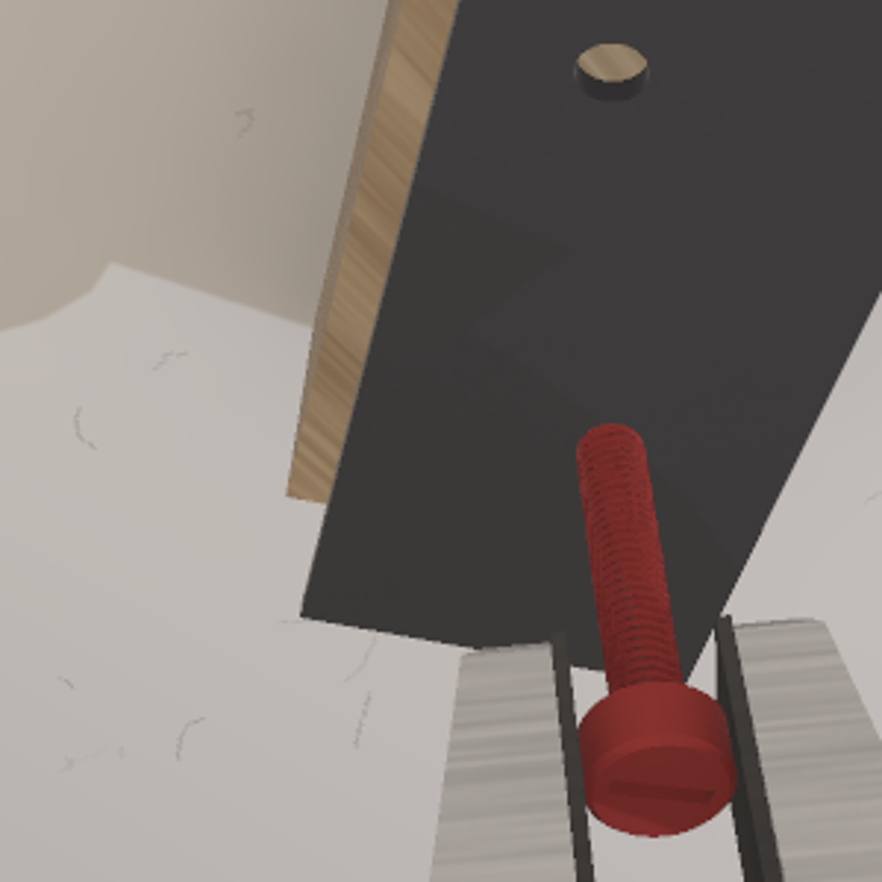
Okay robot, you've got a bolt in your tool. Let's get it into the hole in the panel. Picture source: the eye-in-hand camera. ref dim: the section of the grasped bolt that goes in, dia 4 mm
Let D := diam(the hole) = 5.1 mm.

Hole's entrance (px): (611, 73)
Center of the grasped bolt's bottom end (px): (609, 447)
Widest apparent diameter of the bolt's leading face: 67 px
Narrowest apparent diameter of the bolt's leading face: 50 px
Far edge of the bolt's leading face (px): (608, 472)
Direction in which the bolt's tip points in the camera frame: [-0.05, -0.63, 0.77]
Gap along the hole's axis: 33.0 mm
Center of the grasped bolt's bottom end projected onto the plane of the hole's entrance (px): (624, 74)
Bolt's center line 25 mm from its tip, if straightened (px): (594, 826)
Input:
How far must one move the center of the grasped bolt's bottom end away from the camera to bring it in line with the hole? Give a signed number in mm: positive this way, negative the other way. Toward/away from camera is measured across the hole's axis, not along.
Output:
-0.1
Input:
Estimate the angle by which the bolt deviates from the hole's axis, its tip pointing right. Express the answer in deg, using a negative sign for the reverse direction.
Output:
-7
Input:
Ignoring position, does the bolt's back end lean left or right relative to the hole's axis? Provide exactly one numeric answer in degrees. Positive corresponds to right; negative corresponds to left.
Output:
7
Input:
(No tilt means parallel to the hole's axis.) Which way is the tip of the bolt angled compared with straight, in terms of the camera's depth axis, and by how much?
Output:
Away from the camera, 9°
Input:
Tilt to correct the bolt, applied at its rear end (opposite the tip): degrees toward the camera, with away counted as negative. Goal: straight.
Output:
-9°
